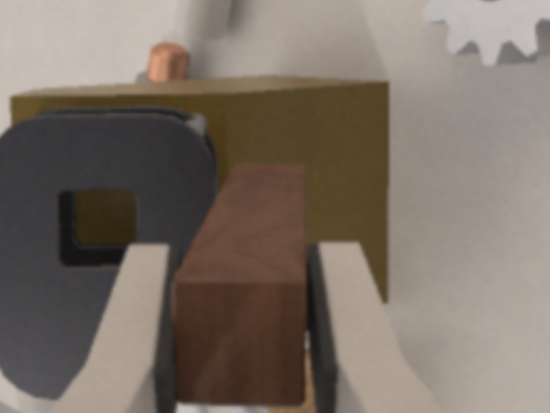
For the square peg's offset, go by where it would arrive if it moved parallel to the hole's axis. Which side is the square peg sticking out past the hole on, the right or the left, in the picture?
right
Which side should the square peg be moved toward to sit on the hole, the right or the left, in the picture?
left
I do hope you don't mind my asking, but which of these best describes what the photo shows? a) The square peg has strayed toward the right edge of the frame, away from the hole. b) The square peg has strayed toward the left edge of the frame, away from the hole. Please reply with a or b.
a
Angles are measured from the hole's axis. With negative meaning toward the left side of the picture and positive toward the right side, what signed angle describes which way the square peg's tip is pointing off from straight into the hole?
+4°
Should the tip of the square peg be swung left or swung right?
It should be swung left.
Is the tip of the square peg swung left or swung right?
It's swung right.
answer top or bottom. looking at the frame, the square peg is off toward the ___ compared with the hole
top
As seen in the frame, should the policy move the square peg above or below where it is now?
Below
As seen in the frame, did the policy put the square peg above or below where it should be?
Above
